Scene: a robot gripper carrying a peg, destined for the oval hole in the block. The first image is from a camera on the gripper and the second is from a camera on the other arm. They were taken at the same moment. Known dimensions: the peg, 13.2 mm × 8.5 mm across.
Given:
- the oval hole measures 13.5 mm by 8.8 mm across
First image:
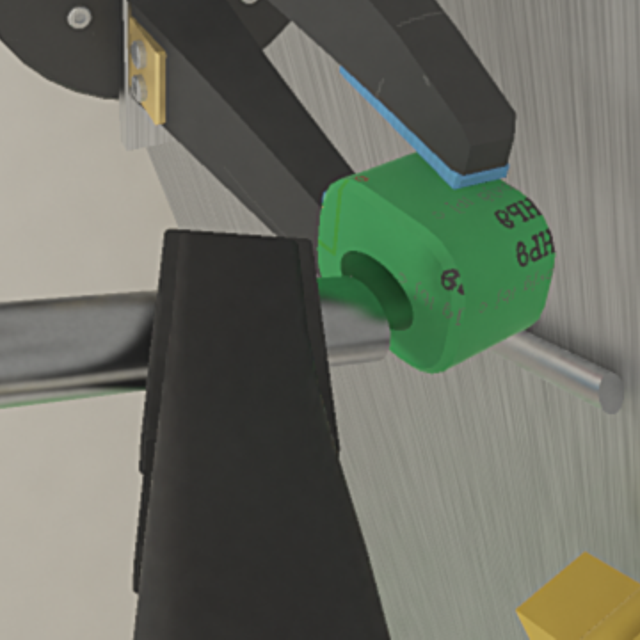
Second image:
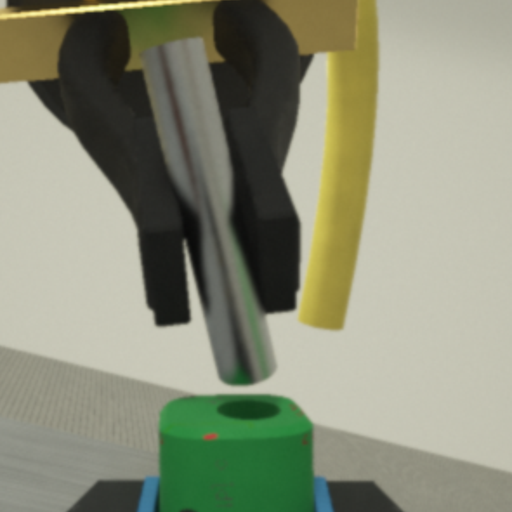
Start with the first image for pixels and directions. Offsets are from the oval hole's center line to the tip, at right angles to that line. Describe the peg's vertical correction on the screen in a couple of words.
Move it up
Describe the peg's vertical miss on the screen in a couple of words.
Too far down
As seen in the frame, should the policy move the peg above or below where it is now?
Above
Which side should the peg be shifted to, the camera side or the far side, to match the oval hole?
The far side, 2 mm.
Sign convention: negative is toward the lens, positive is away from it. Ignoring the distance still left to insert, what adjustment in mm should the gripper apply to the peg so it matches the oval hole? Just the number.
2
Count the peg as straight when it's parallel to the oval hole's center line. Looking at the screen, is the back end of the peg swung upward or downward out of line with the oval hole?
upward
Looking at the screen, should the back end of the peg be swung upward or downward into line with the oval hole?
downward
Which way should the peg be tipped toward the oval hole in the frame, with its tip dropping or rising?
rising
